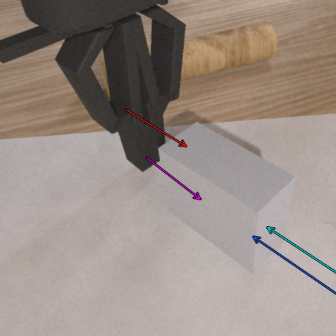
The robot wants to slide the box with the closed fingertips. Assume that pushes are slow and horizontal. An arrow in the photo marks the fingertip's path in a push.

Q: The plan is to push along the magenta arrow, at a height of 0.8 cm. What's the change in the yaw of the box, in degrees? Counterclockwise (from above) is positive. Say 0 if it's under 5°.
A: 0
